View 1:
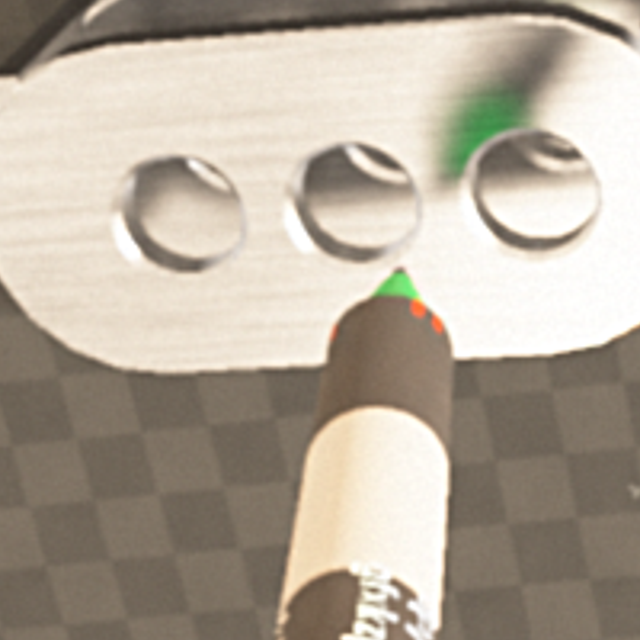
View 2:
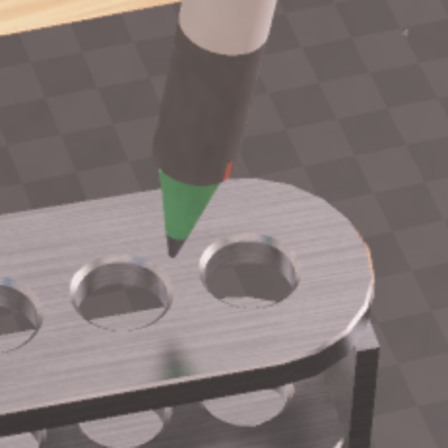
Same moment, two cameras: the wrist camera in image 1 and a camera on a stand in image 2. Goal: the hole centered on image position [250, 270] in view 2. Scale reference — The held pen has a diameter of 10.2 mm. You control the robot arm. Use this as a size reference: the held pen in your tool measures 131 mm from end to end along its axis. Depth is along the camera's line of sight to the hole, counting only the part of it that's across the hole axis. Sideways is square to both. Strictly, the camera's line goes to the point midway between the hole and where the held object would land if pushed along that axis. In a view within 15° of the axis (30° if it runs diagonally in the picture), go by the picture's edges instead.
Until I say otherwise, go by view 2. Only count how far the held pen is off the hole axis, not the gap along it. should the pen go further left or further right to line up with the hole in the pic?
further right
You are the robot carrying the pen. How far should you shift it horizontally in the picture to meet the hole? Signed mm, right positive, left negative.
+9.6 mm
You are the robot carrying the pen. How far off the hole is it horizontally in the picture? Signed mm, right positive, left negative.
-9.6 mm
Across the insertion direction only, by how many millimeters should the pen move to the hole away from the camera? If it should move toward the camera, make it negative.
+5.6 mm
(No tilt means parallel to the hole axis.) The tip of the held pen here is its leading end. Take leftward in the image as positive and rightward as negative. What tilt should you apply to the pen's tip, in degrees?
-8.0°
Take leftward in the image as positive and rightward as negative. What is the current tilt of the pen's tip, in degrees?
8.0°
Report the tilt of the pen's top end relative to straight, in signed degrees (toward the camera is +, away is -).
-2.0°
